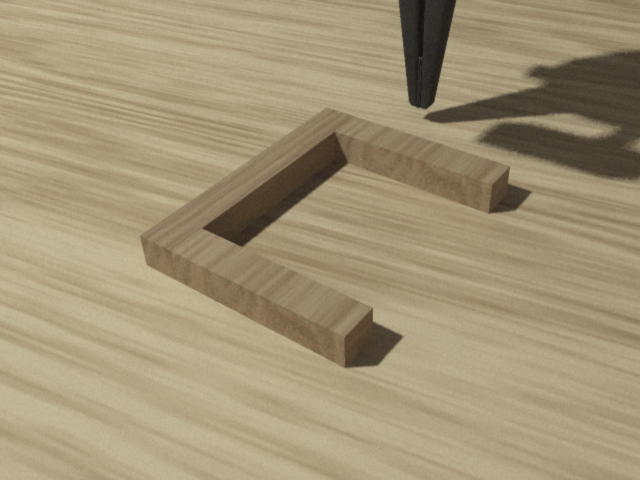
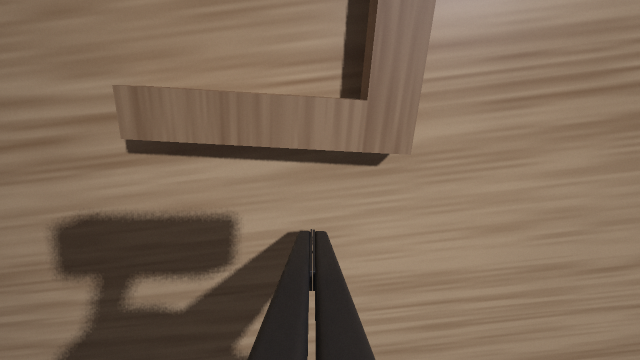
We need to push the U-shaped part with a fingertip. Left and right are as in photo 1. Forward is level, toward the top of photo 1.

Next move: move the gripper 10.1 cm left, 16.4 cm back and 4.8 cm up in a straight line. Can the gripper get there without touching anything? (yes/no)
yes
